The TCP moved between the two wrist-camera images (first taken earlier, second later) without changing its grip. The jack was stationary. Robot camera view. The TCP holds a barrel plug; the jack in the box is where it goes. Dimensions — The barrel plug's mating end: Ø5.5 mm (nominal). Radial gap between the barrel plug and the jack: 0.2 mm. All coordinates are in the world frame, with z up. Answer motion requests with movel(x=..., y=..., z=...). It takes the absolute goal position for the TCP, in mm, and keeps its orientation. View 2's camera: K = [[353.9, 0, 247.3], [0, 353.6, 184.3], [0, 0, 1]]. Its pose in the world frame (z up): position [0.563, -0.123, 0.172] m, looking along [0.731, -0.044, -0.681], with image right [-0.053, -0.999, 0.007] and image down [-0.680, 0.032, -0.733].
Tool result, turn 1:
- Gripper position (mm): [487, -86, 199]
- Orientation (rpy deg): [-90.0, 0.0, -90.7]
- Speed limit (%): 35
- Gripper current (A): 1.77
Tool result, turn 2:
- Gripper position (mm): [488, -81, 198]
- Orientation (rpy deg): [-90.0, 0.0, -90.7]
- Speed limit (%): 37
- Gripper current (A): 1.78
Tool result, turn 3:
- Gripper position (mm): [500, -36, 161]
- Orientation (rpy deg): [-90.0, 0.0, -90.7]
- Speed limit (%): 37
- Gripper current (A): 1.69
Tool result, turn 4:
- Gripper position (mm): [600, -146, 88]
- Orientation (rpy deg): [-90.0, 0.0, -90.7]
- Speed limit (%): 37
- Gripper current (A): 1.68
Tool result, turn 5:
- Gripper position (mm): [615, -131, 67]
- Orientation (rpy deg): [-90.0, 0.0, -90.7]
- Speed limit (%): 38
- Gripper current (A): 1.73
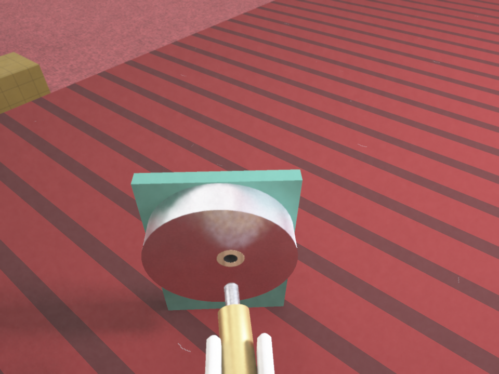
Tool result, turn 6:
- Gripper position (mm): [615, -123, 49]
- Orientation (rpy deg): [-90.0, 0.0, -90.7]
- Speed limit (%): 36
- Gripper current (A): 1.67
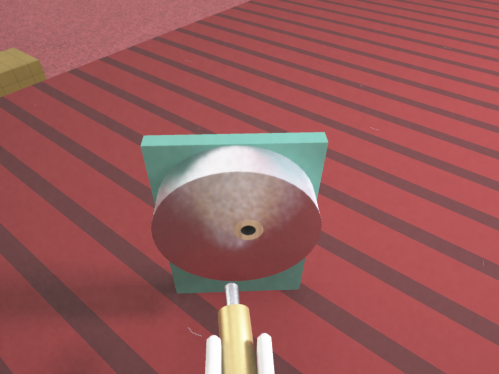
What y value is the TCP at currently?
-123 mm
